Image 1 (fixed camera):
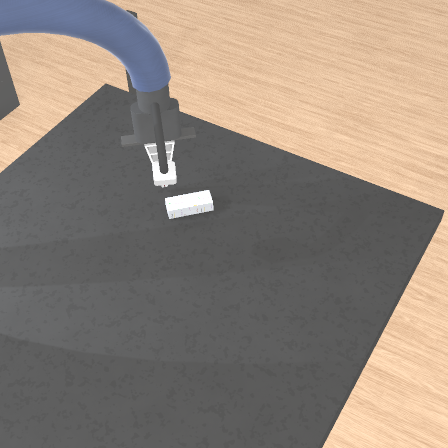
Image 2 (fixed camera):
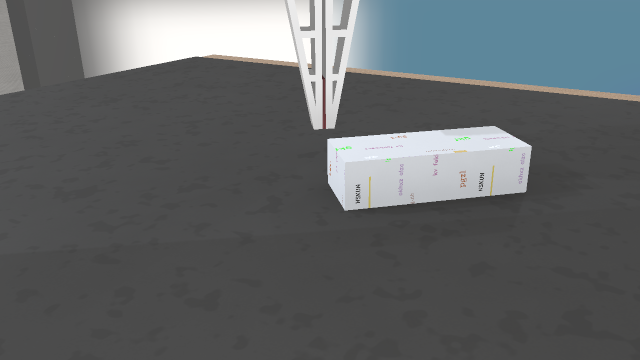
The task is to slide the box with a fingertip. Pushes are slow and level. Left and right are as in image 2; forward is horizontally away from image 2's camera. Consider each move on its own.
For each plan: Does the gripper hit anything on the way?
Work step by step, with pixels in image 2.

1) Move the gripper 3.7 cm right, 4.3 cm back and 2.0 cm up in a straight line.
Path of the gripper's tip: (322, 125) to (409, 107)
Height above the table: 1.6 cm to 3.5 cm
Nothing is in the way.
Answer: No.

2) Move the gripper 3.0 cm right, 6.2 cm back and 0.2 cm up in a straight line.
Path of the gripper's tip: (322, 125) to (396, 160)
Height above the table: 1.6 cm to 1.8 cm
After 3.4 cm, a finger hits the box at (370, 136).
Answer: Yes.

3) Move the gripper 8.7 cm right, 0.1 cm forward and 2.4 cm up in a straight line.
Path of the gripper's tip: (322, 125) to (496, 76)
Height above the table: 1.6 cm to 4.0 cm
Nothing is in the way.
Answer: No.
